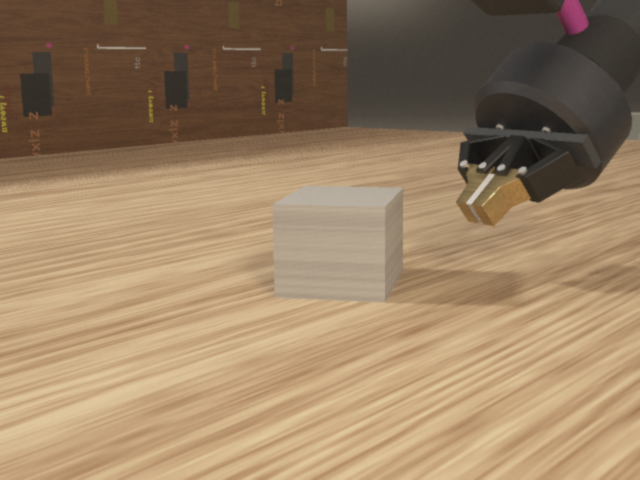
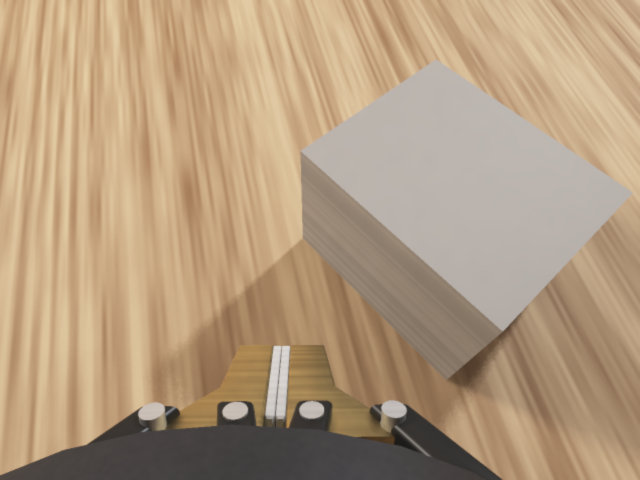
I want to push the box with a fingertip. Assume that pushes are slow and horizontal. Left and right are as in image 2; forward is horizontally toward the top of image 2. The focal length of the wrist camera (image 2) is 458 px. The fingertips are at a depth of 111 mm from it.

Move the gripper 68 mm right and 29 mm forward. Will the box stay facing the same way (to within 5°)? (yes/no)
no
